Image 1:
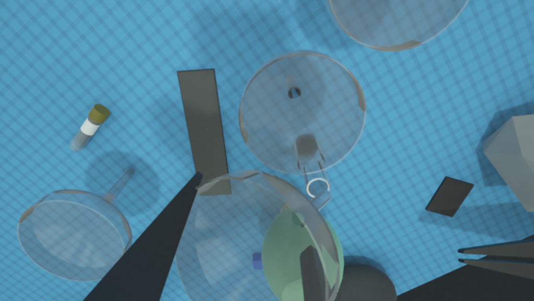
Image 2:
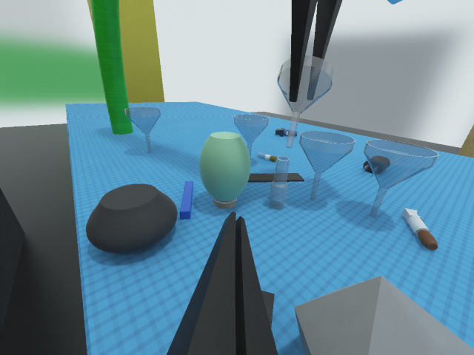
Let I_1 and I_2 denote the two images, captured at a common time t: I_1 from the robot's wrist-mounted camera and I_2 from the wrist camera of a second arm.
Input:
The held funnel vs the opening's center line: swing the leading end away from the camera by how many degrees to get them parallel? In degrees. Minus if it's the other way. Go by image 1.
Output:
-24

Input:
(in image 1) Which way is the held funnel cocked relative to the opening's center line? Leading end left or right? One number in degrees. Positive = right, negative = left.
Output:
23

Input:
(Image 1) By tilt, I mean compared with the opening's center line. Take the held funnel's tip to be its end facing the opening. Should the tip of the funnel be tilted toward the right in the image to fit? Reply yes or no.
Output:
no

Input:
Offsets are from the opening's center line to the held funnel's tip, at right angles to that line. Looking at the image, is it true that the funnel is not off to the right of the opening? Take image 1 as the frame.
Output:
No

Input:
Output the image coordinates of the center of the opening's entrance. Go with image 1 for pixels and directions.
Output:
[318, 188]

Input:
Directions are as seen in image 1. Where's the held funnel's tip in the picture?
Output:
[326, 195]

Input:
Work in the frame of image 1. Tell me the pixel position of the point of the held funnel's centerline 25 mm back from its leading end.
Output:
[308, 210]

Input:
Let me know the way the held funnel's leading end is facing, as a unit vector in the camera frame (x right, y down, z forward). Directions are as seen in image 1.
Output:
[0.49, -0.14, 0.86]

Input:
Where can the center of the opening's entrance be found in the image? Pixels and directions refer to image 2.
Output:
[283, 158]

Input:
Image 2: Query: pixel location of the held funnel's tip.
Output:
[288, 147]

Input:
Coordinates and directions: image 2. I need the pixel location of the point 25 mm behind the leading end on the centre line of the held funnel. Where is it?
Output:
[294, 124]

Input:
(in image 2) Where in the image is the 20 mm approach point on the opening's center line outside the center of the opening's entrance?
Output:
[286, 139]

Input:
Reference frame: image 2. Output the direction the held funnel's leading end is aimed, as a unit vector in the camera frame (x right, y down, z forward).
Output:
[-0.24, 0.96, -0.10]

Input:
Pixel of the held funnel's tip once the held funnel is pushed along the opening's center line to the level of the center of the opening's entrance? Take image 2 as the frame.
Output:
[286, 159]

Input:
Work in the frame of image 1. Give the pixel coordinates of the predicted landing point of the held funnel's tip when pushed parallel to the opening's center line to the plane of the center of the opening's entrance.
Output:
[322, 183]
